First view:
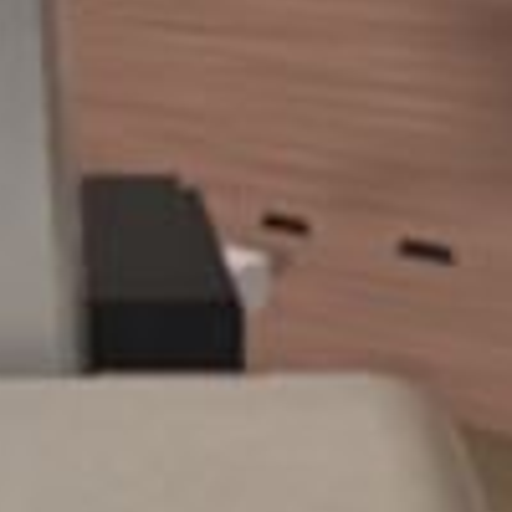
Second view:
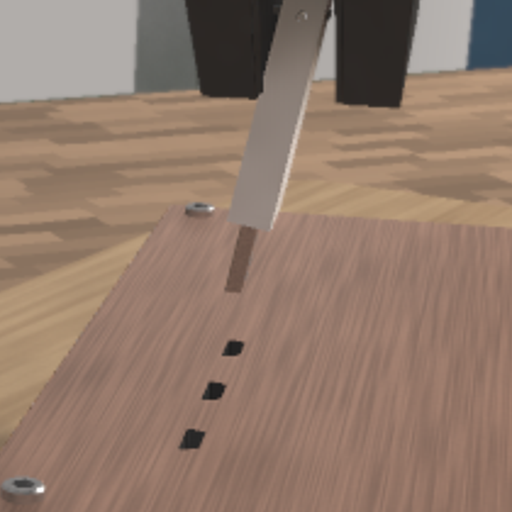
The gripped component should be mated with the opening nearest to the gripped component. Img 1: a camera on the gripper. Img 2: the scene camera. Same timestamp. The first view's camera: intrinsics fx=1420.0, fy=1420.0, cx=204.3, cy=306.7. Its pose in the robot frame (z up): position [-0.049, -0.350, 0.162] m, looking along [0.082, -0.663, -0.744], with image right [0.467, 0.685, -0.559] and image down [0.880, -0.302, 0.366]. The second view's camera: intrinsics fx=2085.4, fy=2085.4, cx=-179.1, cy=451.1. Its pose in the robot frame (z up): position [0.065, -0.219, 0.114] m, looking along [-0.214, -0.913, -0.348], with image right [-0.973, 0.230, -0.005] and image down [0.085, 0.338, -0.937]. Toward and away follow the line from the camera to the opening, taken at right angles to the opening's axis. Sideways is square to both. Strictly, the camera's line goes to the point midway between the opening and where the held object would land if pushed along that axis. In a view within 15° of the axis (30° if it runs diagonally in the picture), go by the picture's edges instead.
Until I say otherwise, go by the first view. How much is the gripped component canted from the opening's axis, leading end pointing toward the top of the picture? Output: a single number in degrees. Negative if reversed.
-6
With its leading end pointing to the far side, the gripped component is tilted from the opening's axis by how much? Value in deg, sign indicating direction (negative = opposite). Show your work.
If it were straight, the gripped component would be seen about 39° from end-on
It's seen about 30° from end-on
Its tail end leans 39 - 30 = 9° to the near side, so its leading end points to the far side
So: 9
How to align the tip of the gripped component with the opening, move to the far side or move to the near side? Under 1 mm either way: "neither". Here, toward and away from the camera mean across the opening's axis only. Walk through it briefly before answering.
The first view: leading end at [267, 255], opening at [285, 224]
The second view: leading end at [236, 284], opening at [233, 348]
Let g be the gap along the axis, d the offset away from the first view's camera, and s the offset downward in the first view
s ≈ 1.8 mm
In the first view it looks 3.4 mm out along the axis: 0.61 g + 0.79 d - 0.01 s = 3.4
In the second view it looks 7.6 mm out along the axis: 0.95 g + 0.25 d - 0.15 s = 7.6
Solving: g = 9.0 mm, d = -2.6 mm
So: far side
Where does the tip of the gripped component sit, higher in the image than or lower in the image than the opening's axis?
lower
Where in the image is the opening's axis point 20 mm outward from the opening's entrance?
[182, 288]
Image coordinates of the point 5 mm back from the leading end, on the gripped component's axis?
[244, 264]
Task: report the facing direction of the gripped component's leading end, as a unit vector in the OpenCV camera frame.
[0.51, -0.21, 0.84]
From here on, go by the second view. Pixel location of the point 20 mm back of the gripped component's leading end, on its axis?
[276, 126]
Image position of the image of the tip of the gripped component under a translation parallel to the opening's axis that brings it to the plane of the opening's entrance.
[231, 355]
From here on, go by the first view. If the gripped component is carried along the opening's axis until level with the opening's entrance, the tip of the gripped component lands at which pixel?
[309, 228]
